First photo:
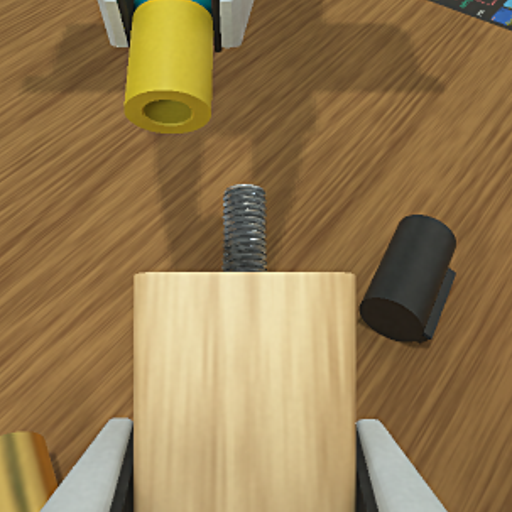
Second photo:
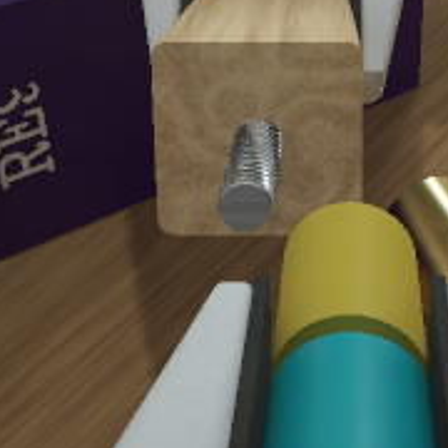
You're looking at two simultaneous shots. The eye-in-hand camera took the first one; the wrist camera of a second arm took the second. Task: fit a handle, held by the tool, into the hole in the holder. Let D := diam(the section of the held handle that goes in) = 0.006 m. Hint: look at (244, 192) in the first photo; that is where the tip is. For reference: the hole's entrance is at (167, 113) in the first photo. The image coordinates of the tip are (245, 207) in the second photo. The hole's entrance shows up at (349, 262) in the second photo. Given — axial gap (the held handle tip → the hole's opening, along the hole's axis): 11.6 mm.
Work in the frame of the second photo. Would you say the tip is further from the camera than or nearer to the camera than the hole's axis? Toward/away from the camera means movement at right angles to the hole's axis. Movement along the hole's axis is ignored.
Further
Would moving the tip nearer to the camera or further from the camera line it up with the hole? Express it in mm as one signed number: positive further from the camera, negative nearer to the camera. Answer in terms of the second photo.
-2.4
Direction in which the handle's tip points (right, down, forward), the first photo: [0.00, -0.89, 0.45]
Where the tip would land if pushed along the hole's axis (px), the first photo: (244, 118)
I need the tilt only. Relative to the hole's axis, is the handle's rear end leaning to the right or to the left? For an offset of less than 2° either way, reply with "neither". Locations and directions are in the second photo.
neither
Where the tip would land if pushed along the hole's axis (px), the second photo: (232, 275)
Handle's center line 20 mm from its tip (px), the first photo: (244, 343)
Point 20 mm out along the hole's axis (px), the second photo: (349, 156)
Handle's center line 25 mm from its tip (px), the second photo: (265, 103)
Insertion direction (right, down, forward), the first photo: [0.00, -0.89, 0.45]
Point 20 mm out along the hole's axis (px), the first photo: (159, 248)
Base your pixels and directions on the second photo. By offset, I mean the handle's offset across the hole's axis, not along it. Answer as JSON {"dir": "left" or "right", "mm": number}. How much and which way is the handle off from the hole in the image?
{"dir": "left", "mm": 10.7}
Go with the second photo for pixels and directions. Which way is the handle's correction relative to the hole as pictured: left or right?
Right
